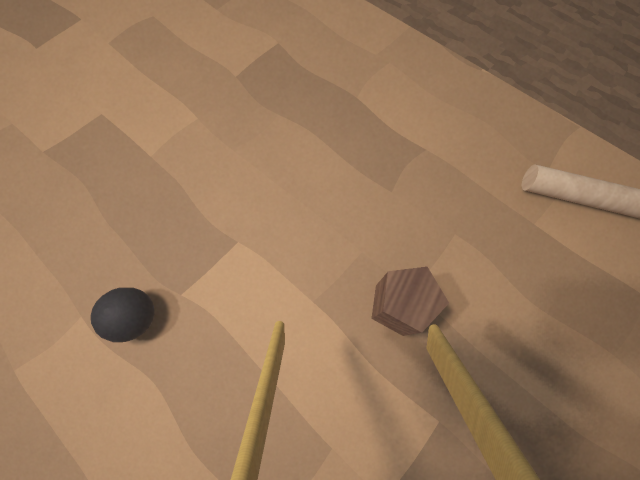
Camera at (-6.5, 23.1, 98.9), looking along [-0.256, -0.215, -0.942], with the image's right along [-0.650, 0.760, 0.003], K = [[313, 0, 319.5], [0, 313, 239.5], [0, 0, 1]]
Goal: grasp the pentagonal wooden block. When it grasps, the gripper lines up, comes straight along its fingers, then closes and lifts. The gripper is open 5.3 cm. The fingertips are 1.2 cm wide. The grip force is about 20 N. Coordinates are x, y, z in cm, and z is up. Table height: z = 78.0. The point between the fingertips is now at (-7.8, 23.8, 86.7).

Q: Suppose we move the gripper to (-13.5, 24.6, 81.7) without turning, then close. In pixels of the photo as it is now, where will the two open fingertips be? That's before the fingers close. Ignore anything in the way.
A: (372, 267) and (465, 269)

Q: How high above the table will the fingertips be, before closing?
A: 3.7 cm

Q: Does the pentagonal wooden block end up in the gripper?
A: Yes.
